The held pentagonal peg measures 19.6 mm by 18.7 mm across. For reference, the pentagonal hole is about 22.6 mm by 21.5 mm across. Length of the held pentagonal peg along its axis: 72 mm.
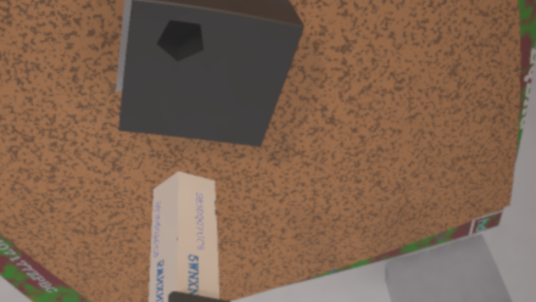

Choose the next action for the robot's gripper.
Tilt the held pentagonal peg's rear end 2° right and 9° toward the camera, pivoting on its tip. Turn it 13° counterclockwise, as seen from its rear end. Move the held pentagonal peg 1 mm right and 7 mm toward the camera. Then push it straight in.
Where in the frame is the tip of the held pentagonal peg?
(186, 190)
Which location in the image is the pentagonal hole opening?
(181, 40)
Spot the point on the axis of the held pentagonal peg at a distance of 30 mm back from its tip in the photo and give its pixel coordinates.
(186, 277)
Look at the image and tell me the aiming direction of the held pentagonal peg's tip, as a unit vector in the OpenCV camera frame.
[0.01, -0.84, 0.54]
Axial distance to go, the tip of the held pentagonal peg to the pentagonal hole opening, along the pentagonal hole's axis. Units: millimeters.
90 mm
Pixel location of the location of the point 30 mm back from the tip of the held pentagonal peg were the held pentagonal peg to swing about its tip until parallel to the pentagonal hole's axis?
(189, 269)
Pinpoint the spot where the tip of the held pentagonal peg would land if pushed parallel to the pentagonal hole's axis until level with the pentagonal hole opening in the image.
(179, 52)
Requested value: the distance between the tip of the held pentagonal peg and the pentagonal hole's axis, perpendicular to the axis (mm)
7 mm
